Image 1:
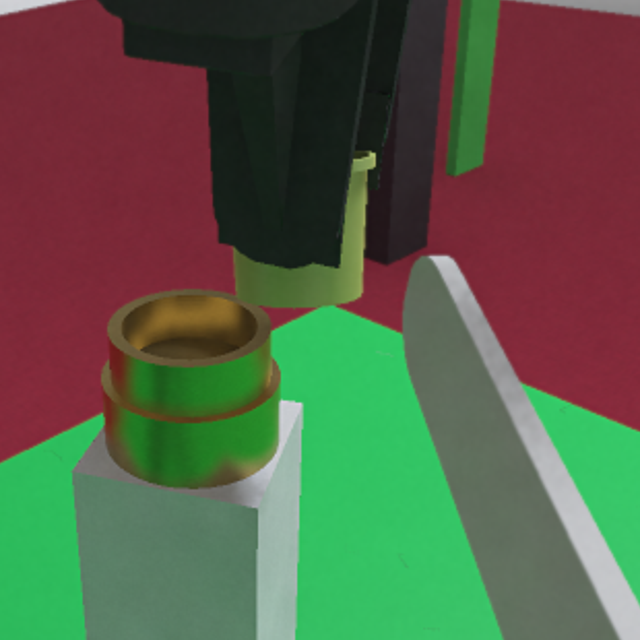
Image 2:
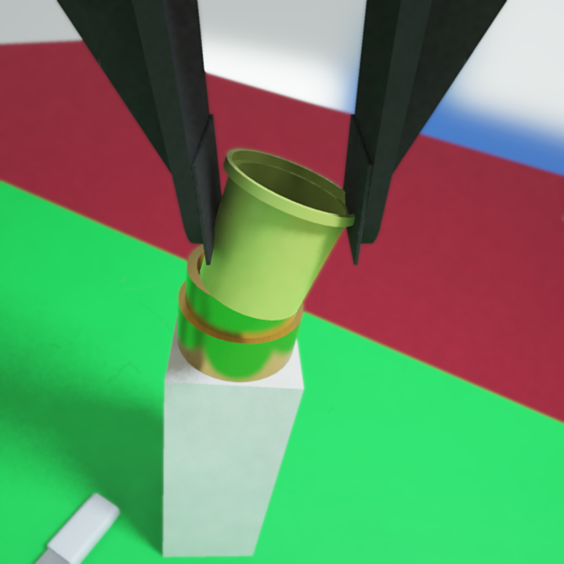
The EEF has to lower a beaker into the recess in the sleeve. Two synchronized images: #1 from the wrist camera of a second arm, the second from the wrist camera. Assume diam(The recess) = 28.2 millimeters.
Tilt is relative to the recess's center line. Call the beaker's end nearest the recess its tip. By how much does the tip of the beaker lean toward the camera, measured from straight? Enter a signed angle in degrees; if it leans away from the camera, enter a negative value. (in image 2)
6°
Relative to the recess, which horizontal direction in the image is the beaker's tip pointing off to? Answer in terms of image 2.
Left
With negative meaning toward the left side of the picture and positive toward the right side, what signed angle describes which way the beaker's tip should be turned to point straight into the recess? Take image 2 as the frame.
+12°
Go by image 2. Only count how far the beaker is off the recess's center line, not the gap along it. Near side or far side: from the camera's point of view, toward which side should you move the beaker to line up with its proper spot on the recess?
Far side
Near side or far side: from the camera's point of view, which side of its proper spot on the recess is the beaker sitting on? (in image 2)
Near side
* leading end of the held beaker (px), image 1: x=298, y=293
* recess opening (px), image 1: x=188, y=325
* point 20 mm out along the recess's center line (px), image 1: x=186, y=236
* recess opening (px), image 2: x=246, y=267
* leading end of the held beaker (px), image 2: x=250, y=286
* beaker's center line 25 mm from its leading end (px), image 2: x=293, y=187
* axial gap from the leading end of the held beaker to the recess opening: 11 mm
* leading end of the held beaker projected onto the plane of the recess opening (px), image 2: x=245, y=320
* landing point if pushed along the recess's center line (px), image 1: x=296, y=341
